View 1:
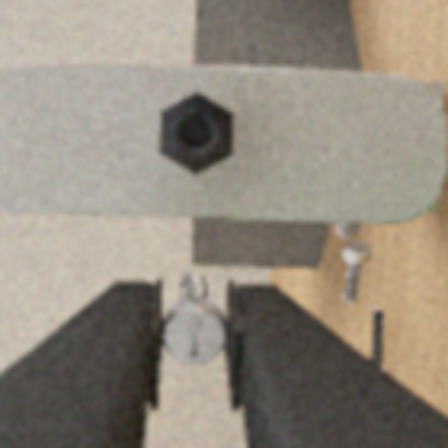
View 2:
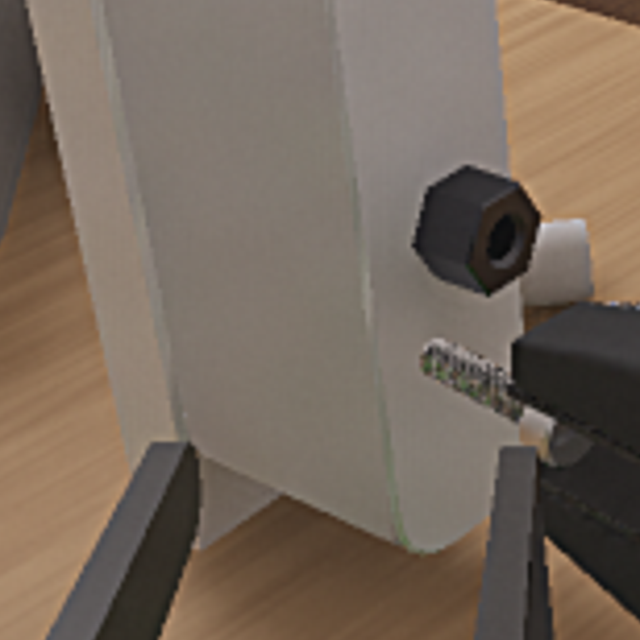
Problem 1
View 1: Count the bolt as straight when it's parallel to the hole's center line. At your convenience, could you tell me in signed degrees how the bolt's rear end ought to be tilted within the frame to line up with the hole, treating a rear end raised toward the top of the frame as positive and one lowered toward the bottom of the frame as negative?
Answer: +6°
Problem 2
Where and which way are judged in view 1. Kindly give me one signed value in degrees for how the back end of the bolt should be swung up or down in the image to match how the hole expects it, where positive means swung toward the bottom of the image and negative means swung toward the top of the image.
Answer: -6°
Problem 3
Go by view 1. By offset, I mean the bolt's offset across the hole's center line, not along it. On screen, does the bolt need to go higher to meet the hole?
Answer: Yes
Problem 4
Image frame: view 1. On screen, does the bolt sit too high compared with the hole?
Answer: No
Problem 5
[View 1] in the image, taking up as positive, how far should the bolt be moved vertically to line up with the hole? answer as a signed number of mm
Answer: +26 mm
